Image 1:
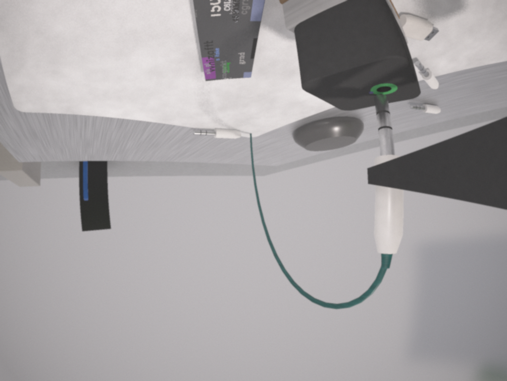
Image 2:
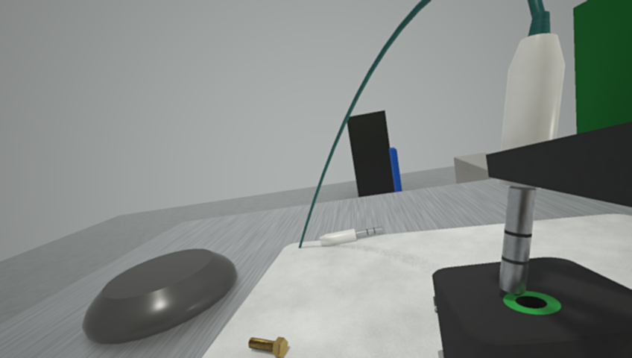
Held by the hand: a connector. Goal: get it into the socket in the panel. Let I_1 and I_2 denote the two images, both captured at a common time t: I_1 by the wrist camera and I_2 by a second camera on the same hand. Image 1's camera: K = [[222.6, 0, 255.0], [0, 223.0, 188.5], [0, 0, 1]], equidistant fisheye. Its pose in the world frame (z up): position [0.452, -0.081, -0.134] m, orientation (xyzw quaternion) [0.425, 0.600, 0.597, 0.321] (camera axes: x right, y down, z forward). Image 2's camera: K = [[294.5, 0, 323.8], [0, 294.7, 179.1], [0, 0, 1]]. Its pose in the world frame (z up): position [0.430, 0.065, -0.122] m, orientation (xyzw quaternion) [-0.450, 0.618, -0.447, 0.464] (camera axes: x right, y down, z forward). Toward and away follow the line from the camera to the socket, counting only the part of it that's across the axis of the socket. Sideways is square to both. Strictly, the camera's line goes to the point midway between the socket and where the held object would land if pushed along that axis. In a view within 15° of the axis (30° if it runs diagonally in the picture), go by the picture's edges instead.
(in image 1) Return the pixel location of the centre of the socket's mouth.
(384, 89)

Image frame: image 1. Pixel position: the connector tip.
(380, 96)

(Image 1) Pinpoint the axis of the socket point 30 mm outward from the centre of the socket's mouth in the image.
(393, 156)

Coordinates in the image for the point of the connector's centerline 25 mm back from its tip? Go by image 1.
(387, 147)

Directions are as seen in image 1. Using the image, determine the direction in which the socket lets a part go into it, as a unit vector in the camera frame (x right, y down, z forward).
[-0.04, -1.00, -0.01]

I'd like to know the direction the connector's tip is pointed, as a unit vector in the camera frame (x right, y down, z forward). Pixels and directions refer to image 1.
[0.08, -0.99, 0.15]

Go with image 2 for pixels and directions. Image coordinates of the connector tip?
(511, 291)

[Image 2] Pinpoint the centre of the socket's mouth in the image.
(530, 302)

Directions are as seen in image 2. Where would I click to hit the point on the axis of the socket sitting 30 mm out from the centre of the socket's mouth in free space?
(516, 191)

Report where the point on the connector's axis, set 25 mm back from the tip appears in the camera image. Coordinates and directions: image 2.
(520, 203)

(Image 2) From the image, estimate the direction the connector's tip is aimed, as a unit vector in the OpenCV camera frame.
[-0.03, 0.99, 0.11]

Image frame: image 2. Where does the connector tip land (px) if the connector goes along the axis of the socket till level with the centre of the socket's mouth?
(512, 297)

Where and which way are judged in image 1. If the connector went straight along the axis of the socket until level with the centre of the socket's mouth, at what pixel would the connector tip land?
(379, 92)

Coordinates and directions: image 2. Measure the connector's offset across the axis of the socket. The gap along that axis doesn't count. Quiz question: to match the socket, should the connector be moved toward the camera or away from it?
Toward it

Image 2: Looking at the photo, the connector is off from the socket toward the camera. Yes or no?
No

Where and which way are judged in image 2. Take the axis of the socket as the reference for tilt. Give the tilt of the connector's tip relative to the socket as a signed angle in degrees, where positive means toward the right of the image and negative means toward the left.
-11.2°
